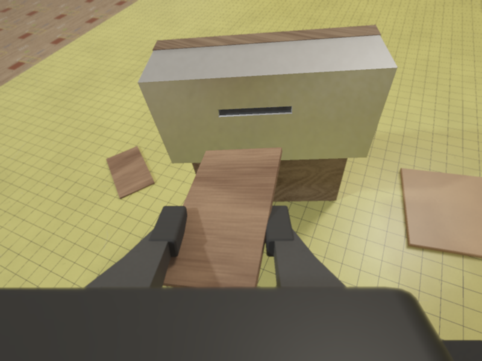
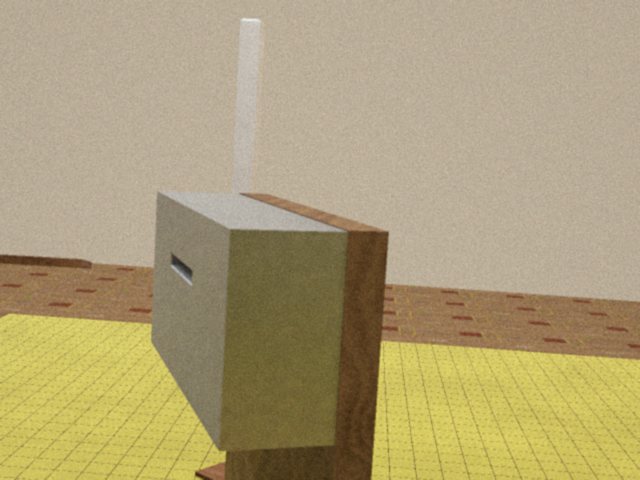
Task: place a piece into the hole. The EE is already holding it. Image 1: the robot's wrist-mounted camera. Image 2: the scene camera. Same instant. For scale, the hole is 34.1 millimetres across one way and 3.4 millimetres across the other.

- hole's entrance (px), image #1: (254, 111)
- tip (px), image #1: (242, 150)
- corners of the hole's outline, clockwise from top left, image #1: (218, 110), (291, 106), (291, 112), (219, 116)
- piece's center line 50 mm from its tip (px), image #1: (208, 262)
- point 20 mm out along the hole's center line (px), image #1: (253, 140)
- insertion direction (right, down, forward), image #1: [0.04, -0.78, 0.62]
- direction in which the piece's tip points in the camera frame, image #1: [0.20, -0.76, 0.62]
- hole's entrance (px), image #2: (180, 267)
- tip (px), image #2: (87, 264)
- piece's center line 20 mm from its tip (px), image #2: (13, 259)
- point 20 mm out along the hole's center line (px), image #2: (109, 267)
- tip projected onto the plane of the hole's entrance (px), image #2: (178, 265)
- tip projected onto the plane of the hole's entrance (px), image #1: (245, 111)
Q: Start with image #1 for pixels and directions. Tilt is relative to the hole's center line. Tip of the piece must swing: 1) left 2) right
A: 1
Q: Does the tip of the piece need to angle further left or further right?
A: Further left
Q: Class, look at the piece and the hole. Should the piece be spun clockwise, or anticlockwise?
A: clockwise
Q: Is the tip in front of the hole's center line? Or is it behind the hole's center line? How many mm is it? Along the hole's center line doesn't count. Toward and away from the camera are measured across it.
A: 0 mm
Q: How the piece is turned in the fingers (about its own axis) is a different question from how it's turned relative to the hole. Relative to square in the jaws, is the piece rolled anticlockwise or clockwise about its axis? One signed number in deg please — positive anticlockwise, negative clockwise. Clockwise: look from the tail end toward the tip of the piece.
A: +14
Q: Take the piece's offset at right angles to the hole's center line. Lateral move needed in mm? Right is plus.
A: 4 mm
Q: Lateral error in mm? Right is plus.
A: -4 mm
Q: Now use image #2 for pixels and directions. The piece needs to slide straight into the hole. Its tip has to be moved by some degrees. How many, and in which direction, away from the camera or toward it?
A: 9 degrees, away from the camera.
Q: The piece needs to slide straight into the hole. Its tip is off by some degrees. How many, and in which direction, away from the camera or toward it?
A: 9 degrees, toward the camera.
